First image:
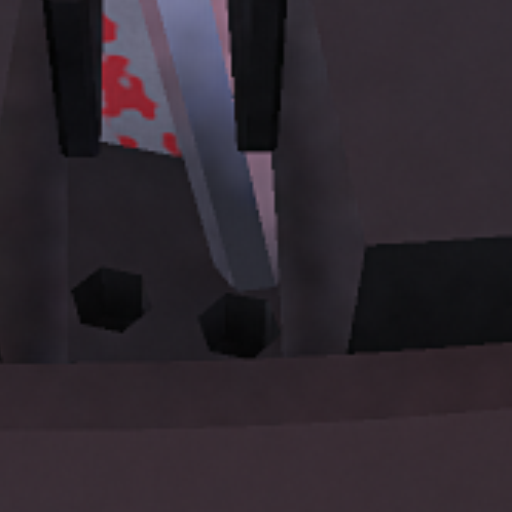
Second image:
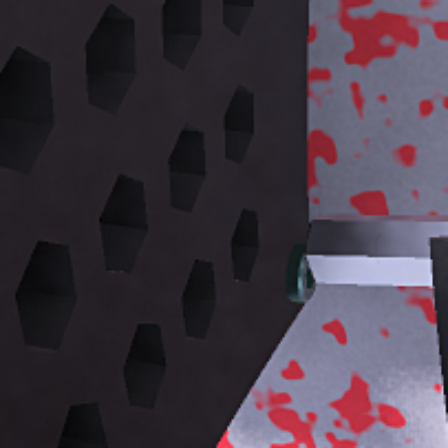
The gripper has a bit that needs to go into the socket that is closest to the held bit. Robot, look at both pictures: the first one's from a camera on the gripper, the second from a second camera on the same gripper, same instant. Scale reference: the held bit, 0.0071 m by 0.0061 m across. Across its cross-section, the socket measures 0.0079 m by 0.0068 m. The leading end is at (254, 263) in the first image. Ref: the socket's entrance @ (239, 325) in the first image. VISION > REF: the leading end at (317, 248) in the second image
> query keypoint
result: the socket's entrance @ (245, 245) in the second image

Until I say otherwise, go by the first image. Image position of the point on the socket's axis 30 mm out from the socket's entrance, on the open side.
(252, 110)
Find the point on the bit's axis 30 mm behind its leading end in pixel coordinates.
(201, 45)
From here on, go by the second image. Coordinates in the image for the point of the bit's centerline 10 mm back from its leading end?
(410, 250)
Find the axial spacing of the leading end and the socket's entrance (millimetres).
6.9 mm
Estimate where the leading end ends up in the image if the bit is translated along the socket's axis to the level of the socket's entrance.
(255, 239)
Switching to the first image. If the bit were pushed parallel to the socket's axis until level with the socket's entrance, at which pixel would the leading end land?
(251, 305)
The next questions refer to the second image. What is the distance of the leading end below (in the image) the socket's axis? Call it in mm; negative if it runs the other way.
-0.6
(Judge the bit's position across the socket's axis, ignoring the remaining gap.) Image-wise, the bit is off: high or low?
High
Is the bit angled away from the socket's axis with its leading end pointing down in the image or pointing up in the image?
down
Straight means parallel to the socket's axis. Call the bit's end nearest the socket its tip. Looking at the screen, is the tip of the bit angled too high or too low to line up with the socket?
Too low
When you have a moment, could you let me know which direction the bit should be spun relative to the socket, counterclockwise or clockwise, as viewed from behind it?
Clockwise
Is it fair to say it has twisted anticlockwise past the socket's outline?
Yes
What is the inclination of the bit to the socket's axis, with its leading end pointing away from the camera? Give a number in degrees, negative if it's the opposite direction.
9
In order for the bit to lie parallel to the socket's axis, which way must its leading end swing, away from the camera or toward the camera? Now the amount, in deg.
toward, 9°
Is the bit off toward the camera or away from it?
away
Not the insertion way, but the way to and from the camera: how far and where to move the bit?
2.5 mm closer to the camera
